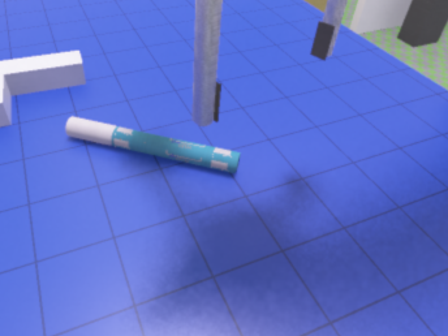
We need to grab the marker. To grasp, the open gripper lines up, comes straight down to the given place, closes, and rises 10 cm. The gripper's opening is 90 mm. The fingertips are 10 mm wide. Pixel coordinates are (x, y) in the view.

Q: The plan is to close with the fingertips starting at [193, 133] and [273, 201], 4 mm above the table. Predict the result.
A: It slips out as the fingers close.
